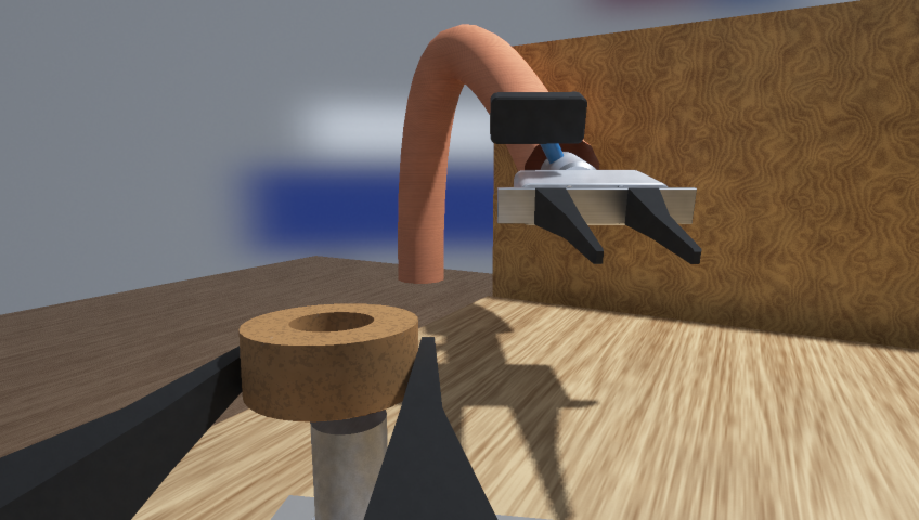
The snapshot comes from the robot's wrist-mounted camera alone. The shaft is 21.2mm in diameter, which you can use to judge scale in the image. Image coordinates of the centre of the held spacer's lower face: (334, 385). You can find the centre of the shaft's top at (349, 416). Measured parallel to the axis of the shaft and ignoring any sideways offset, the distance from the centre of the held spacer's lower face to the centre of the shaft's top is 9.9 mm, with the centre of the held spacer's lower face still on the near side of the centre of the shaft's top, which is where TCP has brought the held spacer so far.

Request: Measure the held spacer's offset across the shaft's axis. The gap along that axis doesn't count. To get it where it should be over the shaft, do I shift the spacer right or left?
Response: right
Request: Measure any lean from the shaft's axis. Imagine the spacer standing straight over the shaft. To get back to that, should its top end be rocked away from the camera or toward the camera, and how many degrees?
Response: Toward the camera, 2.5 degrees.
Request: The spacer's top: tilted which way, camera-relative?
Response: Away from the camera.
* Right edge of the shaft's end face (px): (386, 411)
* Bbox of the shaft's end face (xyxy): [310, 399, 386, 434]
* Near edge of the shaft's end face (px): (350, 434)
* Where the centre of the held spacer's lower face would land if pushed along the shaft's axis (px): (335, 419)
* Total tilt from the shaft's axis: 2.6°
